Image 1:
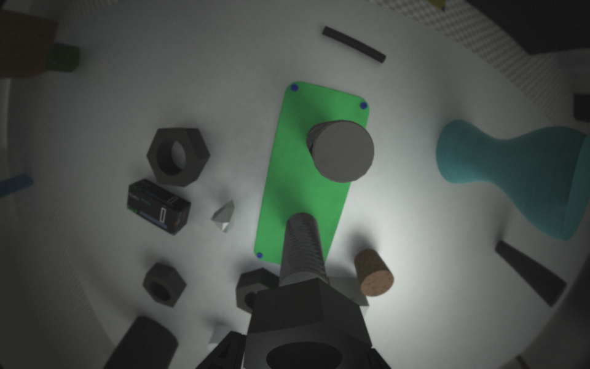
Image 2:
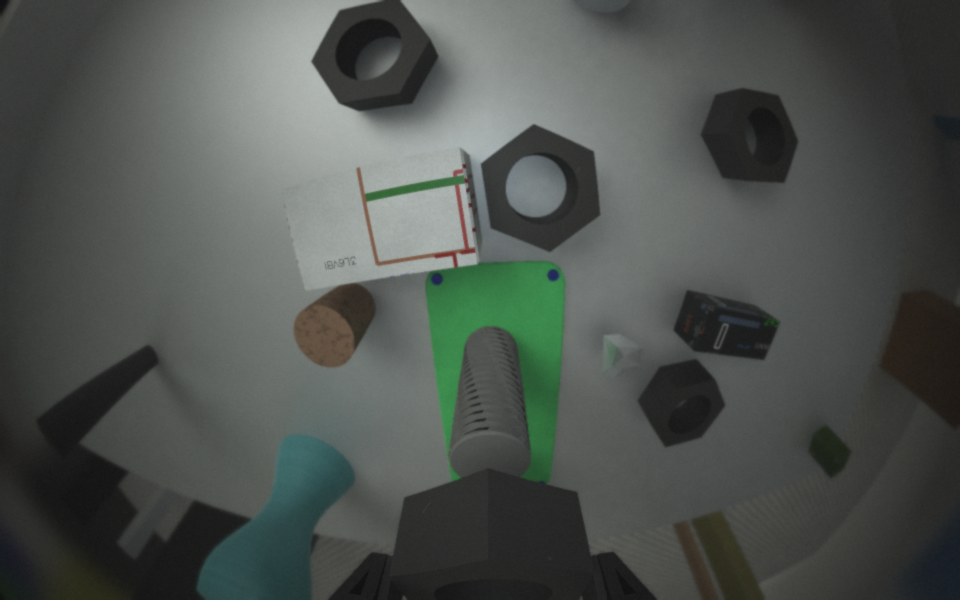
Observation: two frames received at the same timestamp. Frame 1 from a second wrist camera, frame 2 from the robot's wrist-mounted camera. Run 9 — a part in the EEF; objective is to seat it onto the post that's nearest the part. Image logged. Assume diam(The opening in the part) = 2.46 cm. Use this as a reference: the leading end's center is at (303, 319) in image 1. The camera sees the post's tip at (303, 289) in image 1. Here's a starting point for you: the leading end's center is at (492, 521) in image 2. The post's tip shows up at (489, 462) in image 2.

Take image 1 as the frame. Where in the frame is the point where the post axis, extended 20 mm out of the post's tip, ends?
(304, 322)
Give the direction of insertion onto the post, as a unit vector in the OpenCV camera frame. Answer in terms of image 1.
[0.00, -0.27, 0.96]
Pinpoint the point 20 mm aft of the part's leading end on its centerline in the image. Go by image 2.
(493, 596)
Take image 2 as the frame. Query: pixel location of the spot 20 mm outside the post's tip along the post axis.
(489, 520)
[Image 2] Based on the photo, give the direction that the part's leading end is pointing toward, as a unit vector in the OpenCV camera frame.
[0.00, -0.41, 0.91]
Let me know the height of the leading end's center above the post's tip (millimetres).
19.5 mm
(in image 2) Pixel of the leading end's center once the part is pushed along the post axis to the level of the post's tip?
(492, 465)
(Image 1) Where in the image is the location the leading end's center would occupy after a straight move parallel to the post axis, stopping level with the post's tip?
(302, 287)
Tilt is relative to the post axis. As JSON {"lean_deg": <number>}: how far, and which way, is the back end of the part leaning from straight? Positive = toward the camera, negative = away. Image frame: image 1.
{"lean_deg": 3.1}
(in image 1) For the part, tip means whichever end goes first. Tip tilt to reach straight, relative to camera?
3.1° toward the camera.
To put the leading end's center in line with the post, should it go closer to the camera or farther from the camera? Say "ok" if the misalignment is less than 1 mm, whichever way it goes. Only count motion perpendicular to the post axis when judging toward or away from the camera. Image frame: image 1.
farther
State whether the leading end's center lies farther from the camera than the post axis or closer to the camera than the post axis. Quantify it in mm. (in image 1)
closer, 1.3 mm
